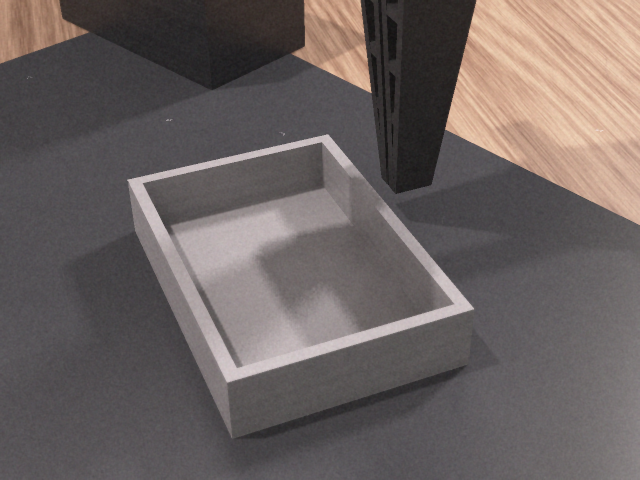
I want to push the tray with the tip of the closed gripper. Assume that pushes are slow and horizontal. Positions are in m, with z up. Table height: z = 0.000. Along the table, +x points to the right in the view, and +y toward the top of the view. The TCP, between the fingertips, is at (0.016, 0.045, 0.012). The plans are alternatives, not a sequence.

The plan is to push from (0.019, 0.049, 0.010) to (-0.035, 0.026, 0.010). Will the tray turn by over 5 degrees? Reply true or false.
true

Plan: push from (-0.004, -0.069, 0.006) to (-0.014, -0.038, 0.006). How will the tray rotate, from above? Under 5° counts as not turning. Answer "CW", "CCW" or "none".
none

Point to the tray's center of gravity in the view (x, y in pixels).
(287, 274)

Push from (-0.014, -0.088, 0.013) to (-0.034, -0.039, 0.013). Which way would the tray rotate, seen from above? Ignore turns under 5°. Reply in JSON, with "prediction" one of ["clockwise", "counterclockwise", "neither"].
{"prediction": "clockwise"}

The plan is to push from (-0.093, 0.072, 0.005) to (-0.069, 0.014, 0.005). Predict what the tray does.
It slides, and turns counterclockwise by about 15° (seen from above).
